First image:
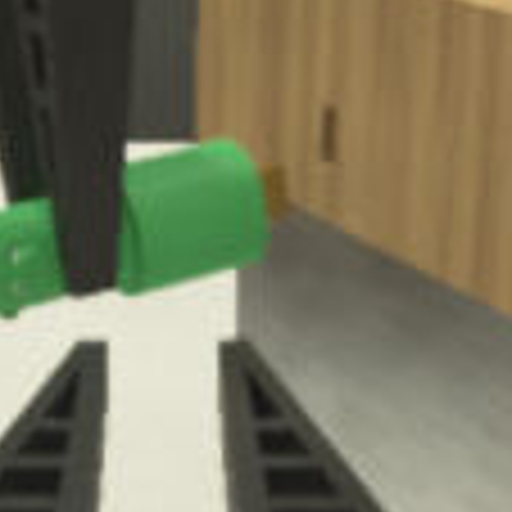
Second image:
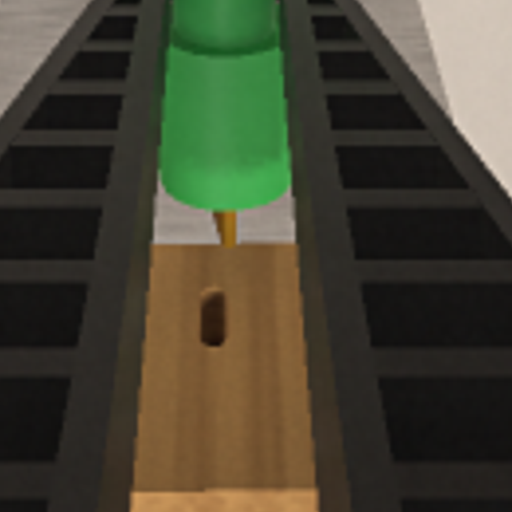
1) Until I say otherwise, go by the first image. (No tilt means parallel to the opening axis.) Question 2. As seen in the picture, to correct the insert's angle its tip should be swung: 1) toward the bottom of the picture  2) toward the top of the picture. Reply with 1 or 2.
1
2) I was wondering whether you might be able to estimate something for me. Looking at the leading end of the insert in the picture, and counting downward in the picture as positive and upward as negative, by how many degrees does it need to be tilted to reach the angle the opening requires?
+4°
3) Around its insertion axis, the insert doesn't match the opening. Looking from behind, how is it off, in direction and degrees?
Counter-clockwise by 10°
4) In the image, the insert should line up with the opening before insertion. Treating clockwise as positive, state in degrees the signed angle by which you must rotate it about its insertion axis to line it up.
+10°
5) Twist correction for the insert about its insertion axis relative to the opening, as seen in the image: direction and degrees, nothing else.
clockwise 10°
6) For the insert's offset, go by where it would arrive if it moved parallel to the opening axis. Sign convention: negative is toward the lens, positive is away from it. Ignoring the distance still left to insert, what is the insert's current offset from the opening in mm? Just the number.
4.2
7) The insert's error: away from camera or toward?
Away from the camera.
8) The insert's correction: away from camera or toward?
Toward the camera.
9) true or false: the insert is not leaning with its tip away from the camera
true
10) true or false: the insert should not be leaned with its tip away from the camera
false
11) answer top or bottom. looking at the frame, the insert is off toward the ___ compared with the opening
bottom
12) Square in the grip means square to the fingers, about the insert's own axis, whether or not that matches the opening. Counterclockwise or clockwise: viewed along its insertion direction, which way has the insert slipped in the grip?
It has slipped counterclockwise in the grip.
